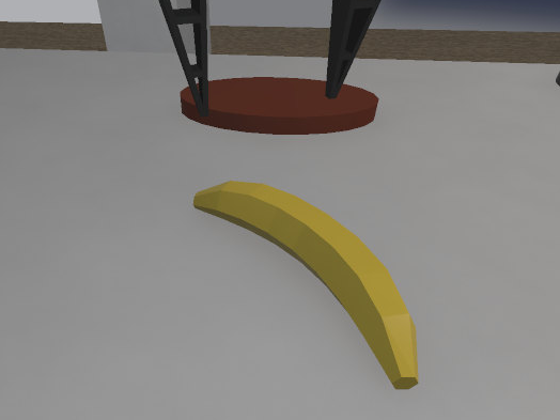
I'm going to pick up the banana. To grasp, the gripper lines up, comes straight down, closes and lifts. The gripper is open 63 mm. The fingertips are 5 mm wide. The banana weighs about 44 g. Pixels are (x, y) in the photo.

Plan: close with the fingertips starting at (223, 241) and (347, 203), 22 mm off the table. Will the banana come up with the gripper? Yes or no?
No
